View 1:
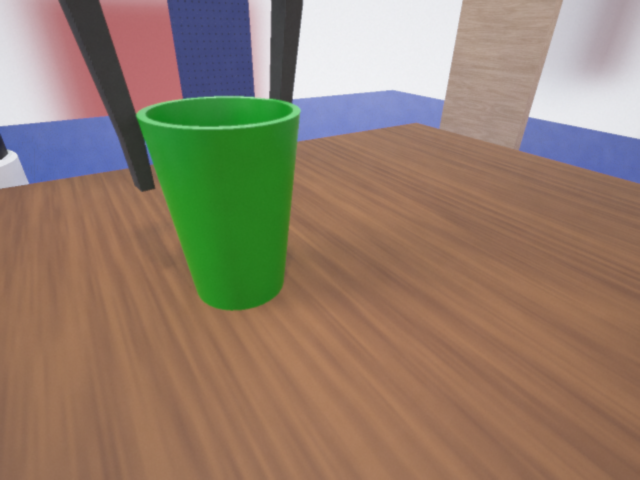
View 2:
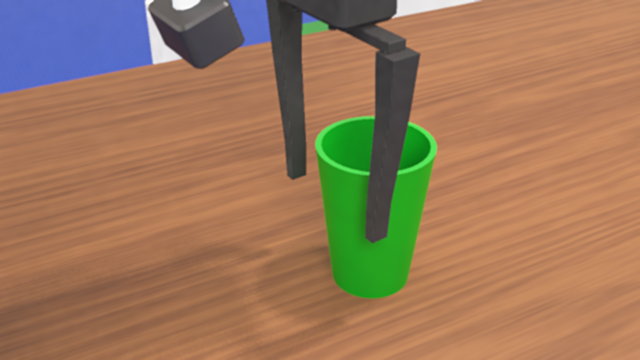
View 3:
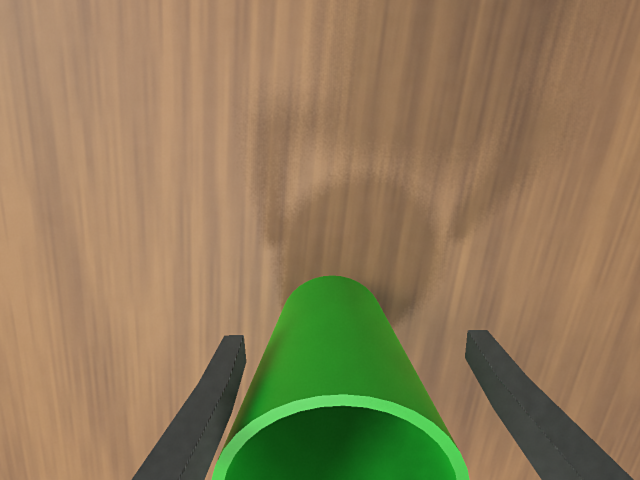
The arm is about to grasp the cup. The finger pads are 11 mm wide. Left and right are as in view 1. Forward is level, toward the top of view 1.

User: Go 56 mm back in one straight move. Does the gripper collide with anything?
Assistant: Yes
